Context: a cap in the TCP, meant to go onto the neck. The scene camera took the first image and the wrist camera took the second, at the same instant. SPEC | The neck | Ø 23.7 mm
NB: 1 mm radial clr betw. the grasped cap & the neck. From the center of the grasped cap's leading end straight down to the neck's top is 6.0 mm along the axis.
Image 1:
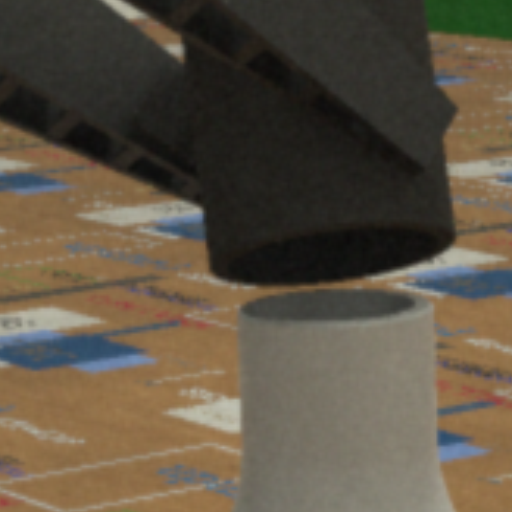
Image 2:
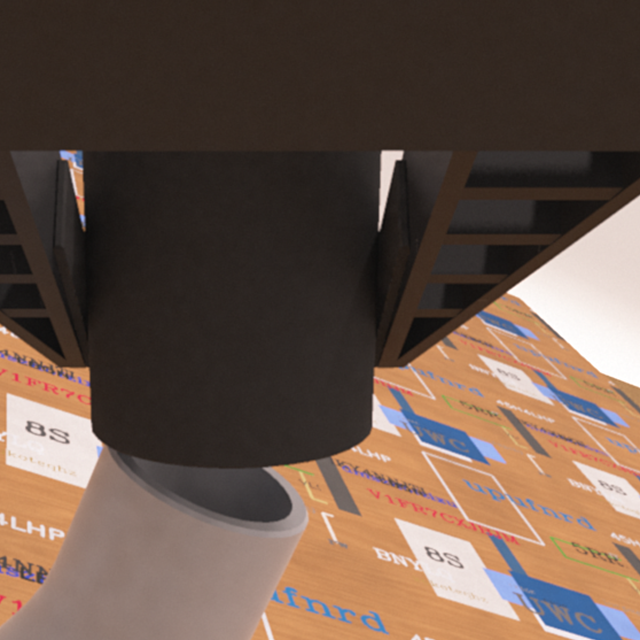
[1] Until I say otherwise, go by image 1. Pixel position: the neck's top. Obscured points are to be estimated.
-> [335, 305]
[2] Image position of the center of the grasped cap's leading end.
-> [333, 256]
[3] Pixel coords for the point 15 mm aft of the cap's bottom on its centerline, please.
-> [317, 135]
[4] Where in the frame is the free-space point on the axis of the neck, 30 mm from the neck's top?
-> [327, 55]
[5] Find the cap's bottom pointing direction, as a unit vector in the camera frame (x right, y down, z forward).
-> [0.13, 0.97, -0.21]
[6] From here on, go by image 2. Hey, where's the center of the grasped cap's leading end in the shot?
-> [231, 425]
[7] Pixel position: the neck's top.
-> [210, 473]
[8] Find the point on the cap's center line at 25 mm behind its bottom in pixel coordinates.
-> [231, 188]
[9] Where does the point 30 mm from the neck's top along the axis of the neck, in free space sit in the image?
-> [325, 219]
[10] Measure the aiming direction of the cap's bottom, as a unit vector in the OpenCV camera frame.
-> [0.00, 0.96, 0.29]
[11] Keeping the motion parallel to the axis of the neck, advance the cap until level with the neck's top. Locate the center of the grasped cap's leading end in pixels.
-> [210, 472]
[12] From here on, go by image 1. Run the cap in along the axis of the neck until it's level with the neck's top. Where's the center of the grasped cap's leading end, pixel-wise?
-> [334, 305]
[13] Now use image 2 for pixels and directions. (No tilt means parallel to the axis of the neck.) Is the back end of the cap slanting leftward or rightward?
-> It slants leftward.
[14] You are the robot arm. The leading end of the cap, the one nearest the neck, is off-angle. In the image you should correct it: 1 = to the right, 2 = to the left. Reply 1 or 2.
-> 2
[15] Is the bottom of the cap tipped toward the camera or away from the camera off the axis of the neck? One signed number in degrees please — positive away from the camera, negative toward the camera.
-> -1.2
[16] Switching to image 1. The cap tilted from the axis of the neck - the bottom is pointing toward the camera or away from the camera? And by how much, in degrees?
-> Toward, 22.8 degrees
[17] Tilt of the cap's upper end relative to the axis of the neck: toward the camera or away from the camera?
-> Away
